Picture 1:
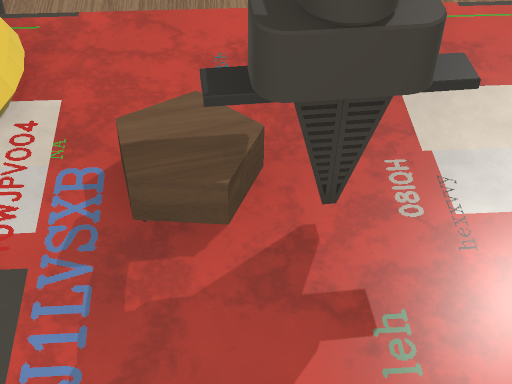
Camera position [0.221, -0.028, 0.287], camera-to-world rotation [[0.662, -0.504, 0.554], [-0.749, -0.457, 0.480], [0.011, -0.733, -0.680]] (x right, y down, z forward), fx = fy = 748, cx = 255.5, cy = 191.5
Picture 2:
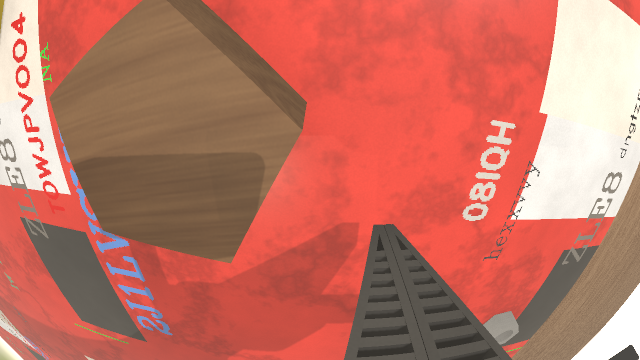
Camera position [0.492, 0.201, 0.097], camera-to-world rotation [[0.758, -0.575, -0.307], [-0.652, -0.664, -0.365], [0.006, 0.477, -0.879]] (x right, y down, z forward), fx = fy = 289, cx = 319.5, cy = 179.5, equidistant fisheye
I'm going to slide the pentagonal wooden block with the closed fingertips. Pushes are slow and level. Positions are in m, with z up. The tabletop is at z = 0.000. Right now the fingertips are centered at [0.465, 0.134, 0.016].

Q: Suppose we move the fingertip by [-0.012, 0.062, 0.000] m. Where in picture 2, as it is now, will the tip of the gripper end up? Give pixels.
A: [232, 139]

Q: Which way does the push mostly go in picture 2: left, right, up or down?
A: left

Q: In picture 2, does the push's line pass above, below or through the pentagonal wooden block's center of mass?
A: Above it

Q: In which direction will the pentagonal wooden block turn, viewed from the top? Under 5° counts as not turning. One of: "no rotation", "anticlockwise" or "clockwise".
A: anticlockwise
